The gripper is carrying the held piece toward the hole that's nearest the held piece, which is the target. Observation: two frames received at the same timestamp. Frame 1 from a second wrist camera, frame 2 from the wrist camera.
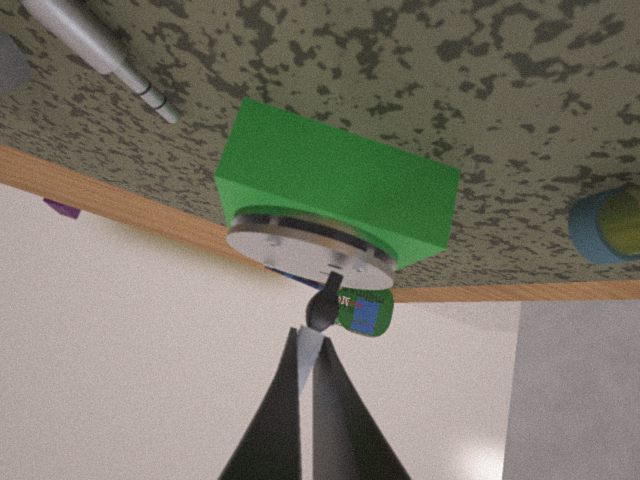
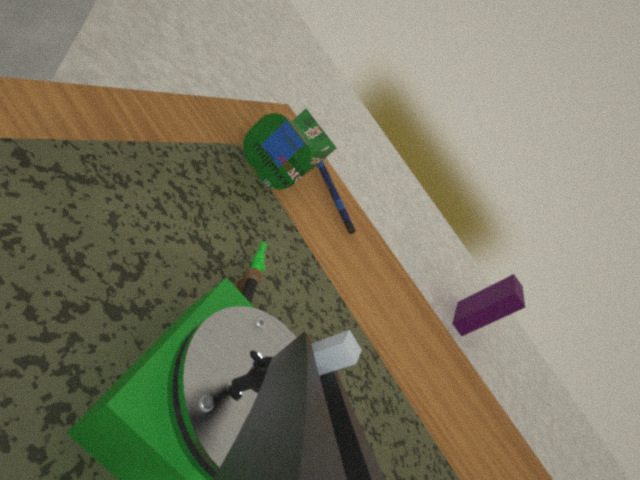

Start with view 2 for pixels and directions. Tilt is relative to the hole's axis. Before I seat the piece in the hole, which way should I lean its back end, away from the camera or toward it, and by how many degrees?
Toward the camera, by 4 degrees.
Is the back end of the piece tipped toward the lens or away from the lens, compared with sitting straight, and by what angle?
Away from the lens, 4°
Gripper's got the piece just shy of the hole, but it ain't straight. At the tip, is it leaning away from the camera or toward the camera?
Toward
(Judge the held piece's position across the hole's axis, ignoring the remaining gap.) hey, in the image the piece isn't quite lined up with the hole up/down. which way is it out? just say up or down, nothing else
up
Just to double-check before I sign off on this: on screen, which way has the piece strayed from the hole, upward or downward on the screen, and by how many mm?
Upward, 2.0 mm
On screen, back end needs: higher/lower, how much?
Higher, 8°
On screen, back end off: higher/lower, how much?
Lower, 8°
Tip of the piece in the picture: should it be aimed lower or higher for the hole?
lower
